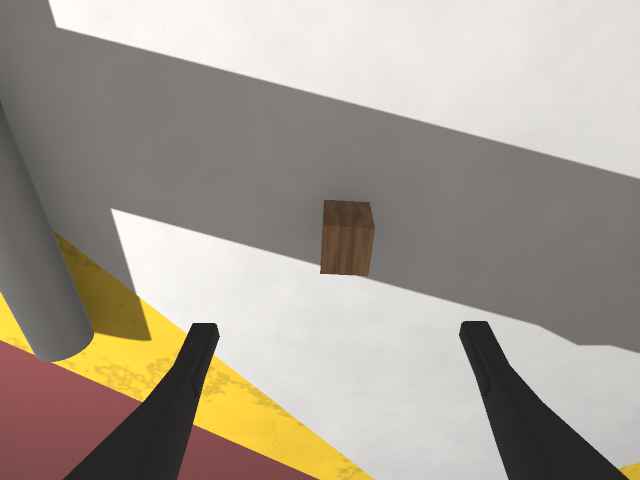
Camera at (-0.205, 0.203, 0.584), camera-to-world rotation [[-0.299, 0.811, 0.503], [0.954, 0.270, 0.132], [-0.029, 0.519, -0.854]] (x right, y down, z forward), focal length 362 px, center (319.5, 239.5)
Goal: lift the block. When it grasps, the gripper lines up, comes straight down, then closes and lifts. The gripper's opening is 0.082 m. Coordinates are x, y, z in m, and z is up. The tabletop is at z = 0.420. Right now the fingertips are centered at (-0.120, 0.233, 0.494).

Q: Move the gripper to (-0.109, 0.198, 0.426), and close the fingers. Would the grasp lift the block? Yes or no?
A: No

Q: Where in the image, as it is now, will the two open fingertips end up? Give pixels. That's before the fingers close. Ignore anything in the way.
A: (184, 230) and (345, 227)

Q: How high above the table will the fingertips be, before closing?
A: 0.006 m
